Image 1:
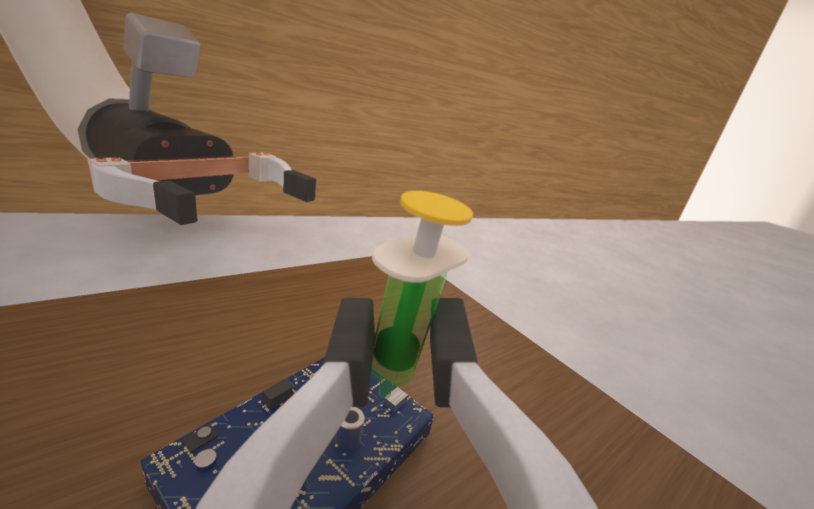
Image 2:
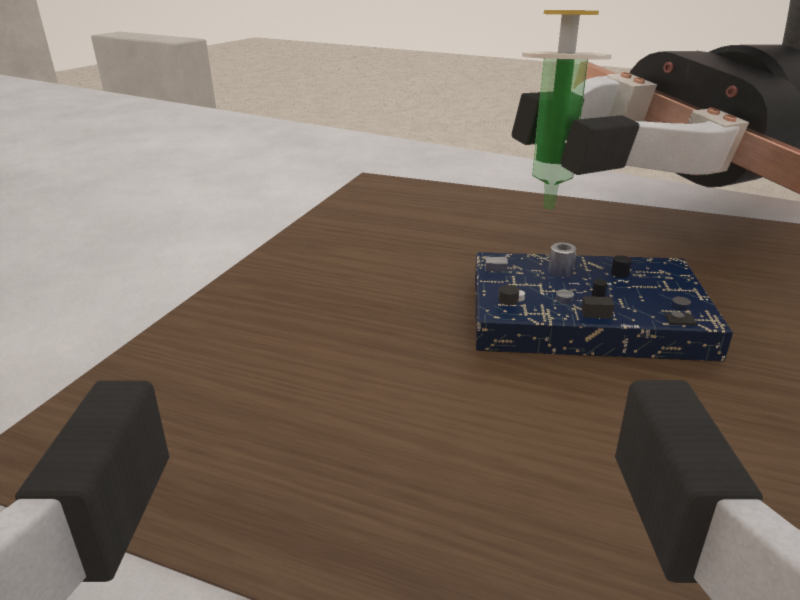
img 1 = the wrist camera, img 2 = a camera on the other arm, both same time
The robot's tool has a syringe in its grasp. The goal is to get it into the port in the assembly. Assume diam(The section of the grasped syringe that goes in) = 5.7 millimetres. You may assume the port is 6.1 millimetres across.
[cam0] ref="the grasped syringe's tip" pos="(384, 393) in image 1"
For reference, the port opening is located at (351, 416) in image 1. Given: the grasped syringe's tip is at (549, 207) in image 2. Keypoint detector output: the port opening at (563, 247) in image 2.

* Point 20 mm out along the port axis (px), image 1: (356, 377)
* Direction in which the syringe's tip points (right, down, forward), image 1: [-0.22, 0.86, 0.46]
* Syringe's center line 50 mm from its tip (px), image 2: (563, 82)
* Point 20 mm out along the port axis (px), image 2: (569, 202)
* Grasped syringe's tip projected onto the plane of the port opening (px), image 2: (545, 238)
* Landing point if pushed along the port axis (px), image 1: (379, 420)
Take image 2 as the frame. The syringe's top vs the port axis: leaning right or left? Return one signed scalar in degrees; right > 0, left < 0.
0.1
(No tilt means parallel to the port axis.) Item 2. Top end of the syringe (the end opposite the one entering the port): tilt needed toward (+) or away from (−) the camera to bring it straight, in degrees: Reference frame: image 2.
5.5°
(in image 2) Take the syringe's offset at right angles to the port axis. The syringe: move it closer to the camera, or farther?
Closer
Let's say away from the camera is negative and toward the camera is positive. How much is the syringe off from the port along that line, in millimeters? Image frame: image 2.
-8 mm
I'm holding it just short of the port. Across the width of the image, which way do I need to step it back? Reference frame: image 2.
To the right.
